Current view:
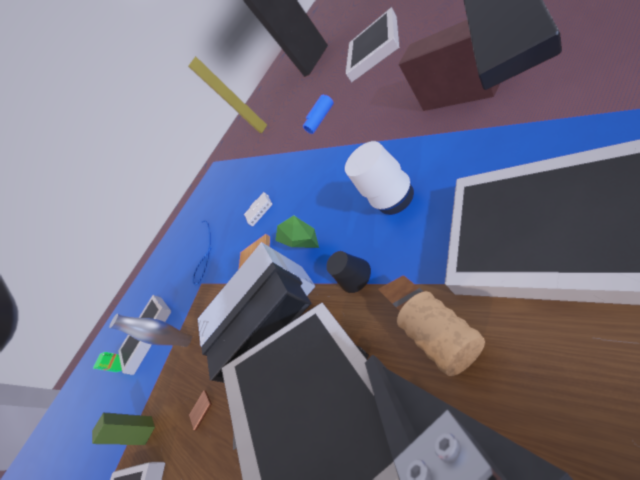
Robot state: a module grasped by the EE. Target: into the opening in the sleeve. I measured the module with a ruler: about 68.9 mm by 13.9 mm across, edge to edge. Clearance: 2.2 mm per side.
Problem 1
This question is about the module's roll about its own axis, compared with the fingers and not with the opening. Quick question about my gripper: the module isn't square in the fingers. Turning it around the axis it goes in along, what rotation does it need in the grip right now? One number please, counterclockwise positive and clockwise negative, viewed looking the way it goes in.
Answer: 17°
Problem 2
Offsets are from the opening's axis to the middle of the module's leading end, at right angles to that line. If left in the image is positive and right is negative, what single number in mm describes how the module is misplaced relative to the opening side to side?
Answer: -9.8 mm
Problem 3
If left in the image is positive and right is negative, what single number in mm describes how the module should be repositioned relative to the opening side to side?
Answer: +9.8 mm
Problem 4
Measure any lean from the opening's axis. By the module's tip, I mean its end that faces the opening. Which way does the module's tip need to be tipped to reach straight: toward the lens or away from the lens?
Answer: Toward the lens, by 4°.
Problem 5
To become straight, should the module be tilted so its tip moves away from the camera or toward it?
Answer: It should be tilted so its tip moves toward the camera.
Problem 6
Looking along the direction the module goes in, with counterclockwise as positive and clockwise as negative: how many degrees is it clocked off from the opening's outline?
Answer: -25°
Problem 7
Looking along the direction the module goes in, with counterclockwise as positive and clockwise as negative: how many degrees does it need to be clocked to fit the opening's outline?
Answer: 25°
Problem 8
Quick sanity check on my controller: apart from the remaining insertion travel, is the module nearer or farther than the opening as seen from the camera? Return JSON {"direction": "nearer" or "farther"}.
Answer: {"direction": "nearer"}
